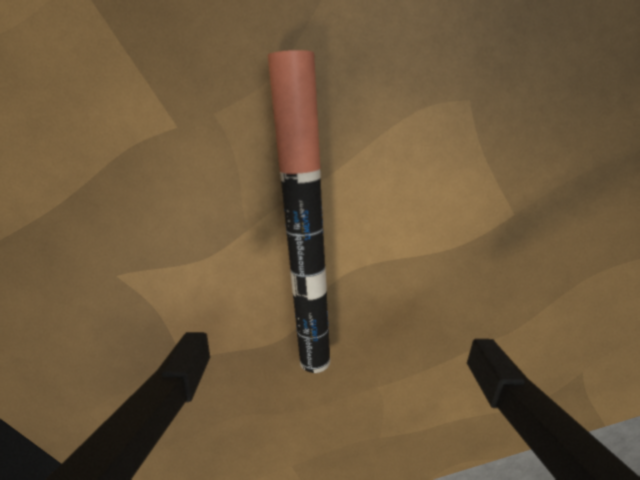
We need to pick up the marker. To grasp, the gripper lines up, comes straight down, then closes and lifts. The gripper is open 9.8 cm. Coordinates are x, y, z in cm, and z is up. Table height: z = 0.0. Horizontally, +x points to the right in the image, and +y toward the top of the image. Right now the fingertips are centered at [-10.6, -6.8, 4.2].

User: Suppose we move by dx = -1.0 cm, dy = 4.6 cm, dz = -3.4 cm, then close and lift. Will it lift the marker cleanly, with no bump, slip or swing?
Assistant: Yes.
